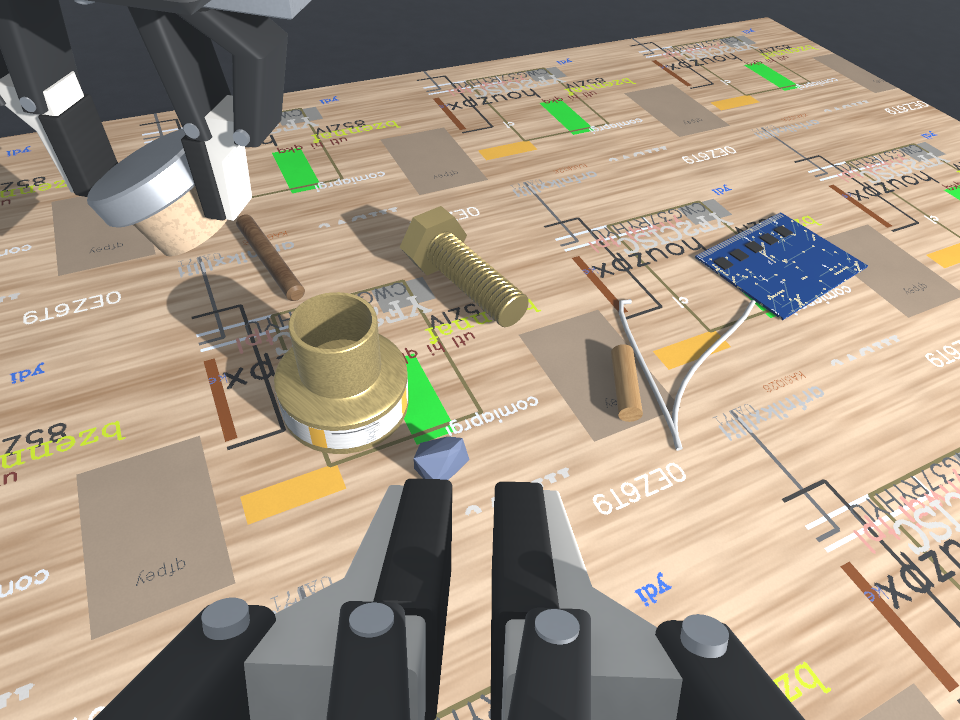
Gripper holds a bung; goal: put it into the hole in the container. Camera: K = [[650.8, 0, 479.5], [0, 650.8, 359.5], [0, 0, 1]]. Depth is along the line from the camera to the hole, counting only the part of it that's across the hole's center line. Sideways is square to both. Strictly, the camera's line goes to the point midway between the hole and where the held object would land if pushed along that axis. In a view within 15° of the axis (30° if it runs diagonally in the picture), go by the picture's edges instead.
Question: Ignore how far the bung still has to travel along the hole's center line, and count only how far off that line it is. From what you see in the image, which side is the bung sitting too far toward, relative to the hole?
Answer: The left
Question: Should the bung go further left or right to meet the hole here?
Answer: right
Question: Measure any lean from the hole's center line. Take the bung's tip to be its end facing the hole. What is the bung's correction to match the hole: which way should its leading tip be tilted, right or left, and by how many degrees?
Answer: Left, 23 degrees
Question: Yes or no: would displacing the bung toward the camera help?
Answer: Yes
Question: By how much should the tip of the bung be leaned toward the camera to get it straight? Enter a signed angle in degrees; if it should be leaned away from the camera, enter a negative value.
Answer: -13°
